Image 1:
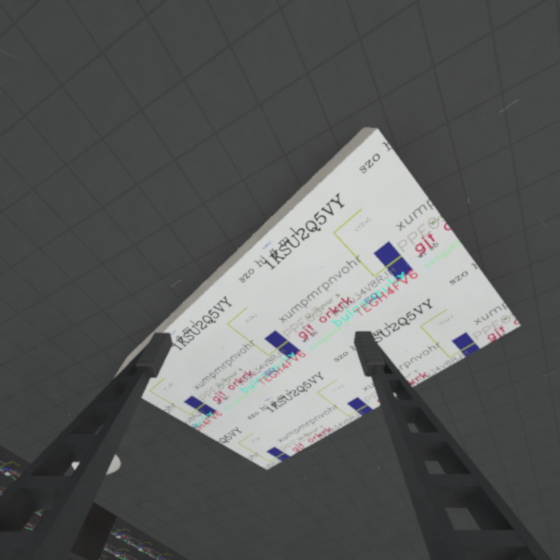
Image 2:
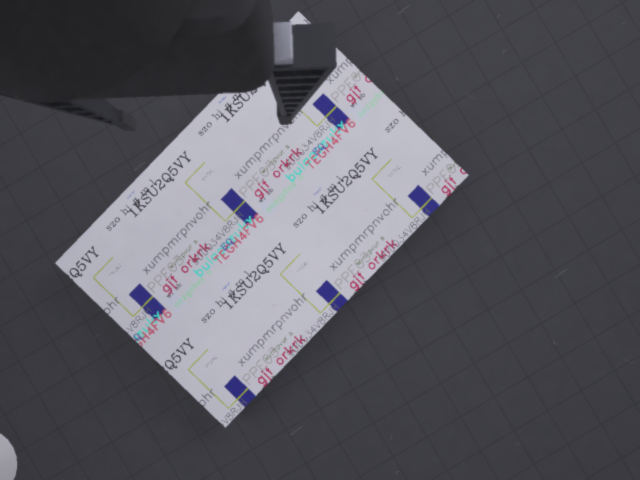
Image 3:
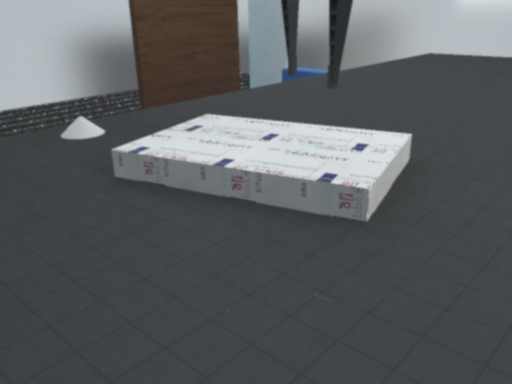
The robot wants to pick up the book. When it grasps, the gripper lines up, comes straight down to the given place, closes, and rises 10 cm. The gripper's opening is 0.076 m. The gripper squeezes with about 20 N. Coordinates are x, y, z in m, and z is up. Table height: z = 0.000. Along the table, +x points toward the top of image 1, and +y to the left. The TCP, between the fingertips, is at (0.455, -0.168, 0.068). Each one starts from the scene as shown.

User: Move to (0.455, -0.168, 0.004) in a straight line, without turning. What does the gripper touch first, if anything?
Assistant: The book

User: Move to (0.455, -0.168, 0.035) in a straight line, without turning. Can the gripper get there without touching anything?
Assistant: Yes
